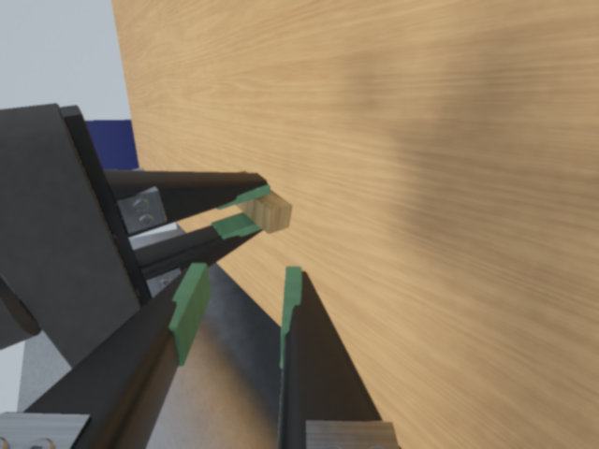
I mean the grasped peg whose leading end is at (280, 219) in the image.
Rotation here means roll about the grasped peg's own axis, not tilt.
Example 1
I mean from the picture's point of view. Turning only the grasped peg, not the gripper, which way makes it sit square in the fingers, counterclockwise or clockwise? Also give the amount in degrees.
8° counterclockwise
